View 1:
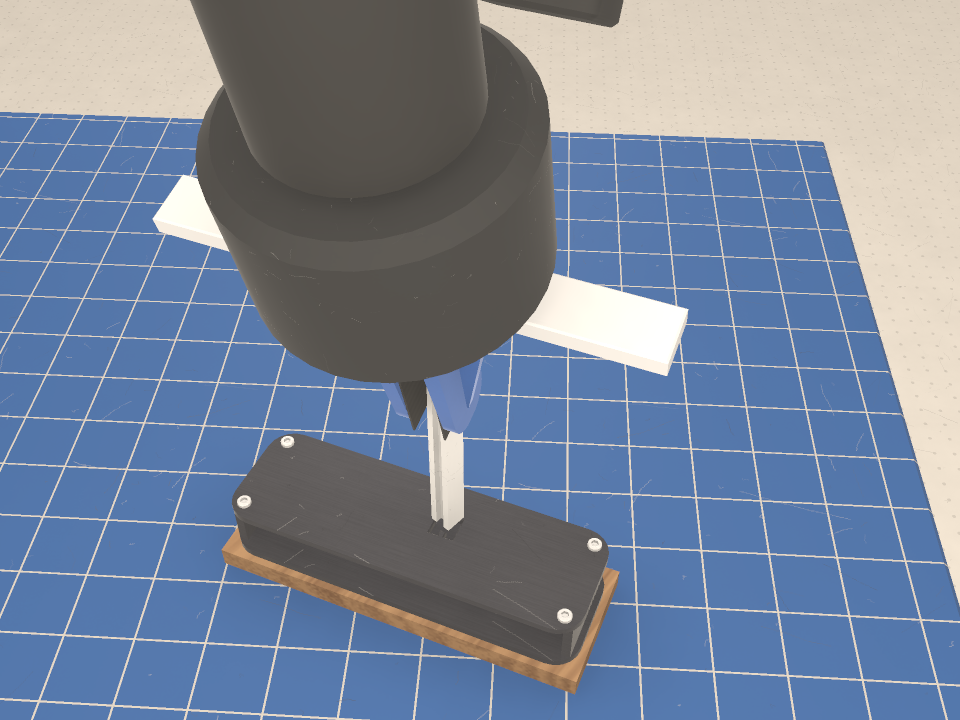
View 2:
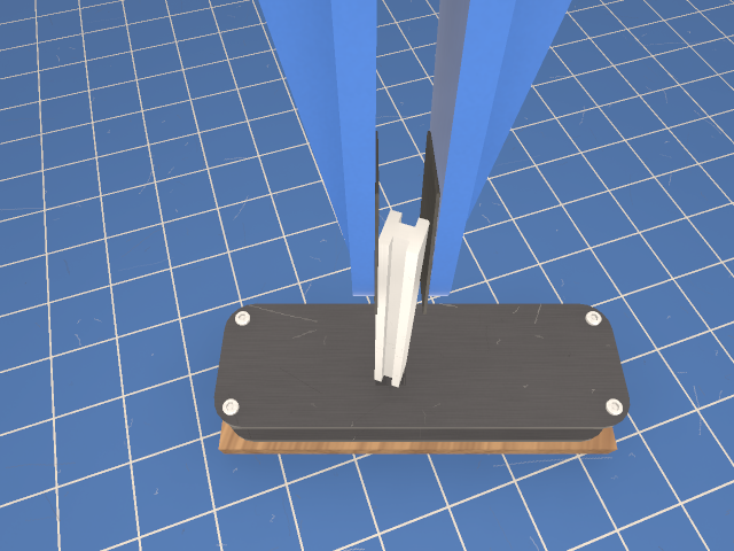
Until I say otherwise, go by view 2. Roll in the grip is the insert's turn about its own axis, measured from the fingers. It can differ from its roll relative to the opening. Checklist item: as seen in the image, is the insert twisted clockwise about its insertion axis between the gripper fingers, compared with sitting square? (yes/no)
Yes
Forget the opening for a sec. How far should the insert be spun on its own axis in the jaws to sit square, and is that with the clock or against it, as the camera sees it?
19 degrees against the clock
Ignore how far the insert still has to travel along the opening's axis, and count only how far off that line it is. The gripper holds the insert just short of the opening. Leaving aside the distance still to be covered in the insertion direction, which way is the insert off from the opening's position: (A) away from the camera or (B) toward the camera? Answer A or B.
B
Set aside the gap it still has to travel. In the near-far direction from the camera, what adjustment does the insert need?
Move it farther from the camera.
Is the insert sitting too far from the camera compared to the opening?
No
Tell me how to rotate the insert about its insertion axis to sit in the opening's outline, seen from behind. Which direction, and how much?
Counterclockwise, 19 degrees
